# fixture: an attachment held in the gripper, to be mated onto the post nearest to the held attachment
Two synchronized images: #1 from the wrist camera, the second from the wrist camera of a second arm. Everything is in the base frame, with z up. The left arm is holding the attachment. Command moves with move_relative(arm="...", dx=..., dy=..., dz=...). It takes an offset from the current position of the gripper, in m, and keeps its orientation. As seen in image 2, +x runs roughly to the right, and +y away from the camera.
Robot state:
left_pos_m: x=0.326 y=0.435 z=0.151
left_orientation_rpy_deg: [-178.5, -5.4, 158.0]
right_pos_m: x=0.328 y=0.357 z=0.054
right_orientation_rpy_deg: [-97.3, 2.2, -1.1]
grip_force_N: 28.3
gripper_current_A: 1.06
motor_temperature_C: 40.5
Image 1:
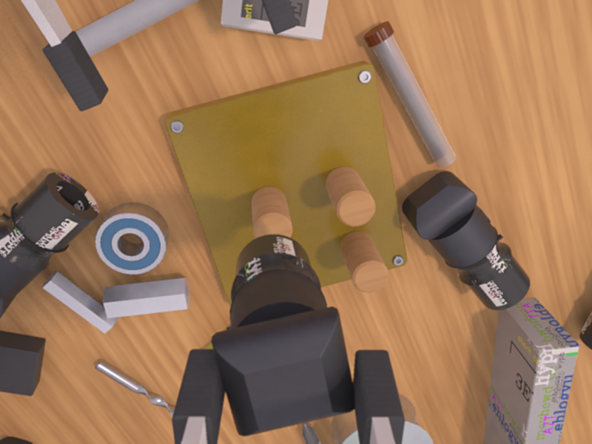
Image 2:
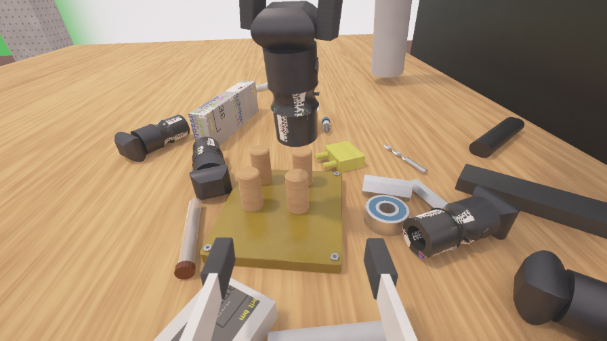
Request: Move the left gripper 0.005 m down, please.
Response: move_relative(arm="left", dx=0.000, dy=0.000, dz=-0.005)
